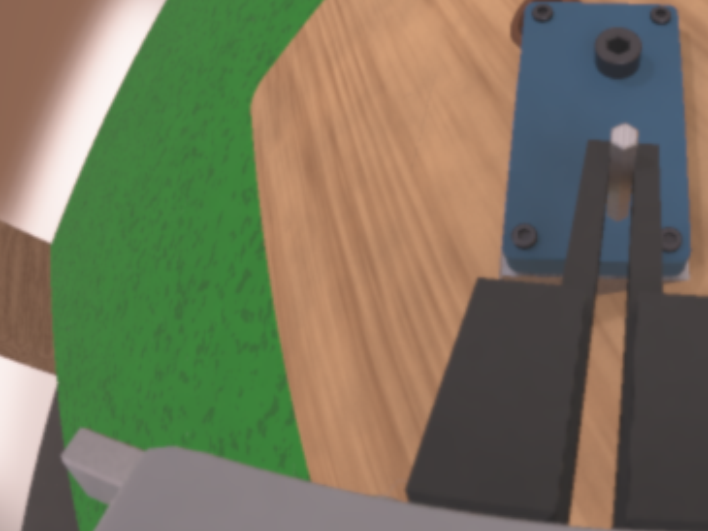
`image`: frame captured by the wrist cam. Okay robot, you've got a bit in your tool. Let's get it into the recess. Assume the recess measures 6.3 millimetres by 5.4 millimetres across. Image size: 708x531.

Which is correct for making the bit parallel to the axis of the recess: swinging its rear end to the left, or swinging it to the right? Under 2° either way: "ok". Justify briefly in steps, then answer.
Tip at x=617, y=211
30 mm back along its center line: x=623, y=146
If it were straight, that would be at x=623, y=146
The difference has a component of 0.0 px to the right
At about 5.35 px/mm, that's 0.0 / 5.35 = 0.0 mm
Its rear end leans asin(0.0 / 30) = 0° that way
=> ok
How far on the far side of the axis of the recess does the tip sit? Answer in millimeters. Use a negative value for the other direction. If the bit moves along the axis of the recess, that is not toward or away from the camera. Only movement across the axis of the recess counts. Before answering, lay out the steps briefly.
Tip at x=617, y=211, recess at x=618, y=44
Gap along the axis ≈ 4.5 mm
Pushed straight in, it lands at x=616, y=219
Its miss has a component of 174.4 px nearer to the camera
Scale that way ≈ 3.39 px/mm
Offset = 174.4 / 3.39 = 51.4 mm
=> -51.4
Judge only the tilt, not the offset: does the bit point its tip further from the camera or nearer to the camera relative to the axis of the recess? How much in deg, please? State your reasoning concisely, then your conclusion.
If it were straight, the bit would be seen about 24° from end-on
It's seen about 24° from end-on
Its rear end leans 24 - 24 = 0°
=> 0°
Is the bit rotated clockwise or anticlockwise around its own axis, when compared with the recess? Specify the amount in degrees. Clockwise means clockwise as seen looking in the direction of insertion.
Unclear from this view: probably between 24° clockwise and 5° anticlockwise. A closer look or another angle would help.
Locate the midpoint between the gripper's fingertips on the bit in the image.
x=621, y=164
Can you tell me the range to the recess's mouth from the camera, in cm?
18.0 cm
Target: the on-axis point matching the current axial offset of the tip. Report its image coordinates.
x=619, y=33
